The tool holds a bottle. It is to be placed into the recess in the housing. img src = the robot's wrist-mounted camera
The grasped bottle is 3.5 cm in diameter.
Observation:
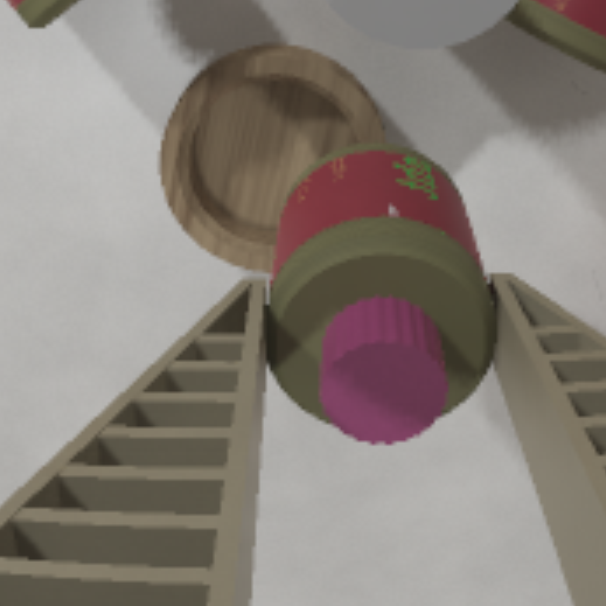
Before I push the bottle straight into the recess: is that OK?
No. Shift the bottle 20 mm to the left and 2 mm toward the viewer. Then push it straight in.
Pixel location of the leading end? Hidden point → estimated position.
(373, 226)
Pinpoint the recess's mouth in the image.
(274, 168)
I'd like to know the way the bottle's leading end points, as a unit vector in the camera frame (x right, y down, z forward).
[0.04, -0.35, 0.94]
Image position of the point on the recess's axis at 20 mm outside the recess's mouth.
(269, 203)
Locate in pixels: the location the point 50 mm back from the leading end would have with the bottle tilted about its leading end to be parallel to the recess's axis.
(393, 369)
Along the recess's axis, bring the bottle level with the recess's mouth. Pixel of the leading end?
(366, 176)
